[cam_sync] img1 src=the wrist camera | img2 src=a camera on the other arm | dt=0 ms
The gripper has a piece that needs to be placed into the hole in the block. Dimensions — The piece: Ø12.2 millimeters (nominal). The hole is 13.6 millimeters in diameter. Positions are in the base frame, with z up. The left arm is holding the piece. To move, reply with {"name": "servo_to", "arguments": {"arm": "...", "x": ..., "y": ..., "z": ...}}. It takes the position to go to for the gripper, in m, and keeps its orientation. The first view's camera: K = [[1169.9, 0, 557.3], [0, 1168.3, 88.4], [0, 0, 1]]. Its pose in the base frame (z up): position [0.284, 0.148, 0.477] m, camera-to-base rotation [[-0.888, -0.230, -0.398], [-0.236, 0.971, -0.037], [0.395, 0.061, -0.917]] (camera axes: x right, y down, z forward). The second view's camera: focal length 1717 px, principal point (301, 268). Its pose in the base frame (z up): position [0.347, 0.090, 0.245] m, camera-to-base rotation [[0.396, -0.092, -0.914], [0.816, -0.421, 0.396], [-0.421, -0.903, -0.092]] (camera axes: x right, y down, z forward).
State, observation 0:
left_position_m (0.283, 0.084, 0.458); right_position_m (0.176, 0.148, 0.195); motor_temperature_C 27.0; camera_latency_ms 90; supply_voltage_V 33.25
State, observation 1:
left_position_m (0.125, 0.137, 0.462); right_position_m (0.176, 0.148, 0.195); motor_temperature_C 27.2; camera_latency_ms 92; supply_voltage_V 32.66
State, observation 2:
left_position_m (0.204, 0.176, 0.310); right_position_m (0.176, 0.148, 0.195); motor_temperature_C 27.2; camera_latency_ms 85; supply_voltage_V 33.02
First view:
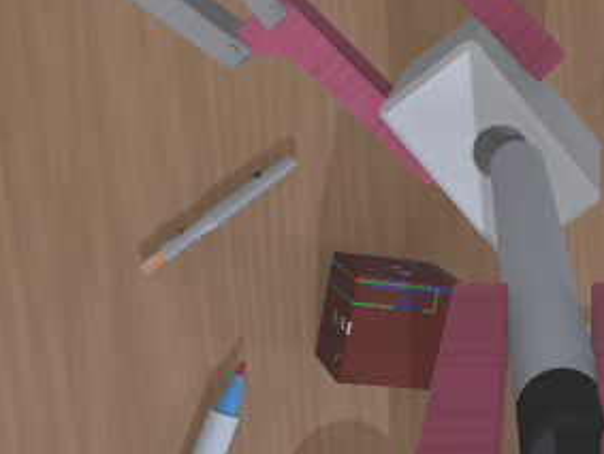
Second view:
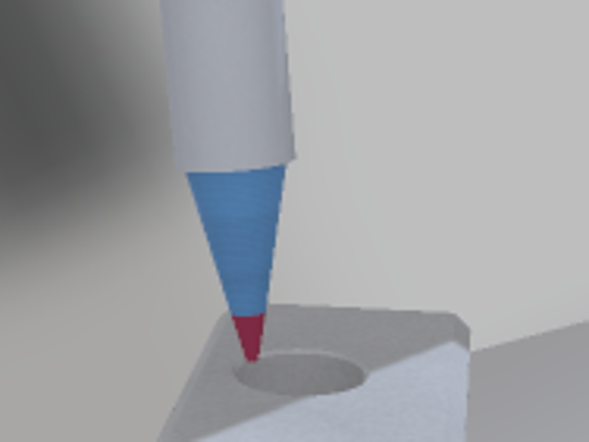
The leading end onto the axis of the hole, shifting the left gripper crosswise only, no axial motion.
{"name": "servo_to", "arguments": {"arm": "left", "x": 0.205, "y": 0.180, "z": 0.308}}

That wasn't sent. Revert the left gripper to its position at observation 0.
{"name": "servo_to", "arguments": {"arm": "left", "x": 0.283, "y": 0.084, "z": 0.458}}
